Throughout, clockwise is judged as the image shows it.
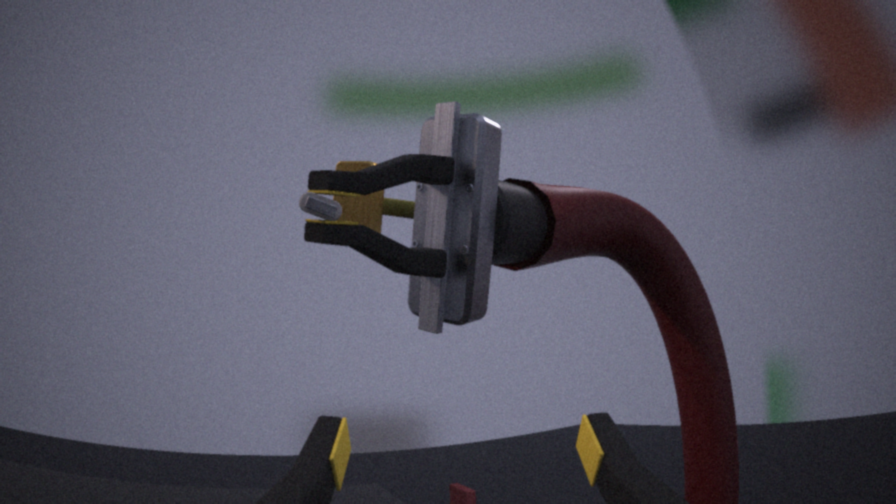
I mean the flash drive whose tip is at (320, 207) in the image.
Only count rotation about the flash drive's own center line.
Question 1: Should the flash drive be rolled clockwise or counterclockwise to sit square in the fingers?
Counterclockwise

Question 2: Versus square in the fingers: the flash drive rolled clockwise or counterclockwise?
Clockwise
